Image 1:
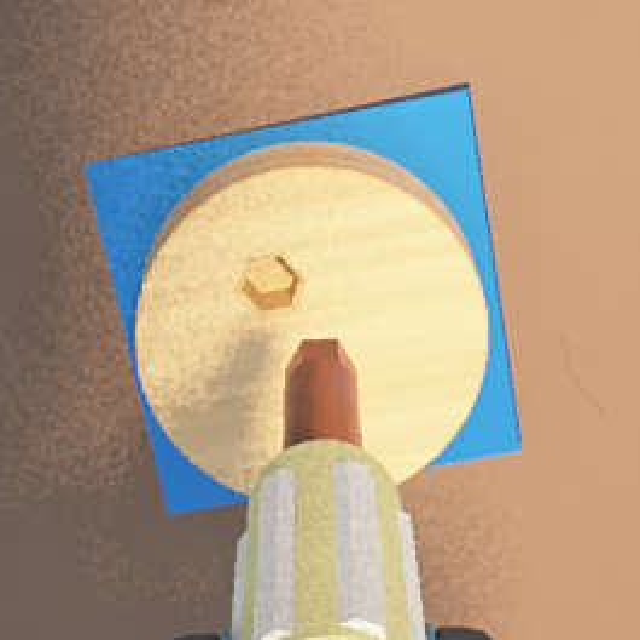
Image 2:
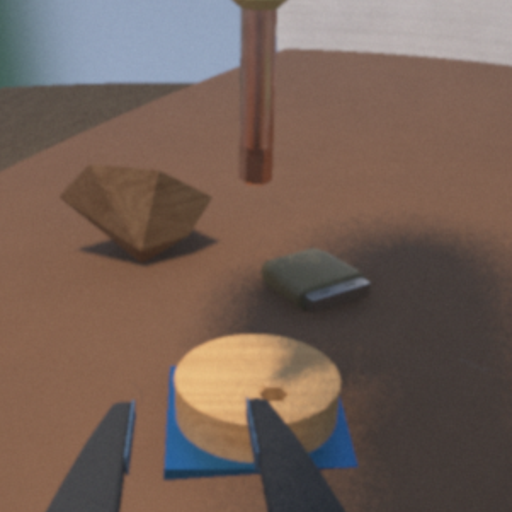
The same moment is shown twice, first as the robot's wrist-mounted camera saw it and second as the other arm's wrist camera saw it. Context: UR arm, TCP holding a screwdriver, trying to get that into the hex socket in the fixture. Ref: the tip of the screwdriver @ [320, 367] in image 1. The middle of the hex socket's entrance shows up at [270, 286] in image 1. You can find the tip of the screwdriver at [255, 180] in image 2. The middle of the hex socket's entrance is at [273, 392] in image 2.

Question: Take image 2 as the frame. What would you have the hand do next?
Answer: Swing the screwdriver's tail end 3° away from the camera, pivoting on its leading end. Turn it 9° counterclockwise, as seen from its tail end. Shift the screwdriver 7.1 mm right and 13.6 mm away from the camera. Then slide it straight in.
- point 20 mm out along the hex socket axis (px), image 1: [271, 330]
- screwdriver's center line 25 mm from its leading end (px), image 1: [322, 436]
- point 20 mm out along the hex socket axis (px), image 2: [276, 337]
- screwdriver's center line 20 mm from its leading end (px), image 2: [257, 106]
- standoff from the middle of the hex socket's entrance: 73.9 mm
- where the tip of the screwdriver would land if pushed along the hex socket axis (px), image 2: [250, 415]
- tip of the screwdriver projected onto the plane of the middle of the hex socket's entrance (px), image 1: [308, 194]
